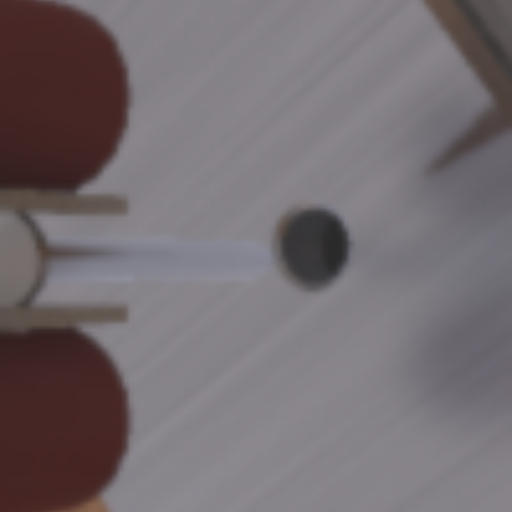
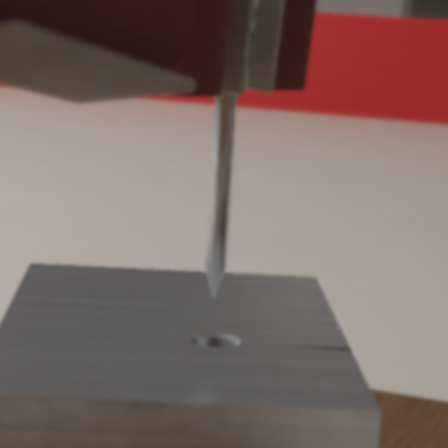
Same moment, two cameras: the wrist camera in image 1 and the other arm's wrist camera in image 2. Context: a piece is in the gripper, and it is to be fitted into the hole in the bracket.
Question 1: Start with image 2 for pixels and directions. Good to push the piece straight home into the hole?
Yes. It's lined up and straight, so guide it straight in.
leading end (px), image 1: (277,259)
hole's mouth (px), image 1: (311,245)
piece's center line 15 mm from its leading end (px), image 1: (156,259)
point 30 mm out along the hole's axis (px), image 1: (58,242)
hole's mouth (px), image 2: (213,339)
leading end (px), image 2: (213,297)
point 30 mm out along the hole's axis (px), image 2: (229,83)
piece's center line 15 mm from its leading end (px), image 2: (221,170)
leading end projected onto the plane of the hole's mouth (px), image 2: (211,341)
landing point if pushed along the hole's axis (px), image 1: (314,259)
